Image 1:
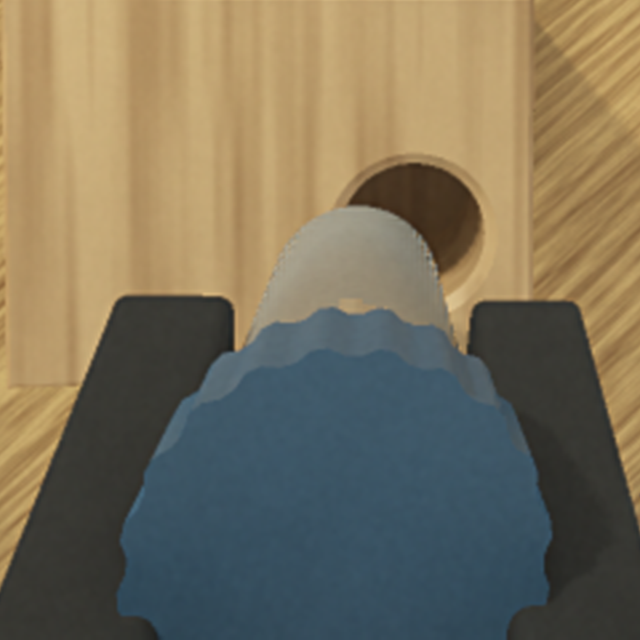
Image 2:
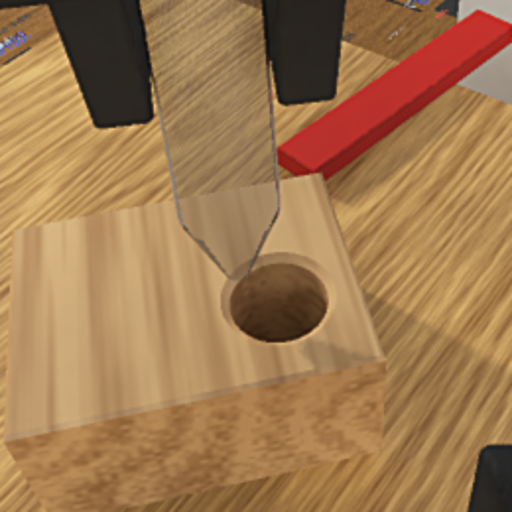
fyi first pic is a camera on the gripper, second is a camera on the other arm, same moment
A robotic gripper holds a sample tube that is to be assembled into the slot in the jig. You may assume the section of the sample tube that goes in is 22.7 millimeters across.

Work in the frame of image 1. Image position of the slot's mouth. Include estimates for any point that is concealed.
[412, 237]
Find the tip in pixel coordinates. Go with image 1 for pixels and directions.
[357, 257]
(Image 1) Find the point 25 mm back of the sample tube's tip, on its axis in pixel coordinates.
[354, 299]
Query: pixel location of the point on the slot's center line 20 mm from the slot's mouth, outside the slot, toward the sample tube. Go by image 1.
[415, 274]
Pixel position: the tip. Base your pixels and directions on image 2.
[237, 272]
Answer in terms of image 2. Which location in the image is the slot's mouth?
[278, 296]
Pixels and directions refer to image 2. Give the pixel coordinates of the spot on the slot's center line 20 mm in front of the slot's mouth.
[272, 242]
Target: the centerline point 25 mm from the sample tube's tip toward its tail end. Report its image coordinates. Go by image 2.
[226, 191]
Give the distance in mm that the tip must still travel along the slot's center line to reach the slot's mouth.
11.7 mm
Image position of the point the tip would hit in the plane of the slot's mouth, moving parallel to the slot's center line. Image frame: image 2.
[242, 302]
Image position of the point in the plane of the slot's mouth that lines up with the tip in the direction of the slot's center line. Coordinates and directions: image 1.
[359, 237]
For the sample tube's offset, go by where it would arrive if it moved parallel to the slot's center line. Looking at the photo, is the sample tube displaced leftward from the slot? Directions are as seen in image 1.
Yes
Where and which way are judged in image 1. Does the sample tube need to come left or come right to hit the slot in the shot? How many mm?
Right, 8.9 mm
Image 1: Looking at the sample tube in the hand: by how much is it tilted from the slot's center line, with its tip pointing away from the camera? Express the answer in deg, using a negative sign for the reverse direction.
4
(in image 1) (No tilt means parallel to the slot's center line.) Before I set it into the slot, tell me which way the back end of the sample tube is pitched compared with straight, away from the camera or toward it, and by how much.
Toward the camera by 4°
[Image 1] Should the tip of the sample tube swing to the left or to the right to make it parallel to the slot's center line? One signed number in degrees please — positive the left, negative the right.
-1
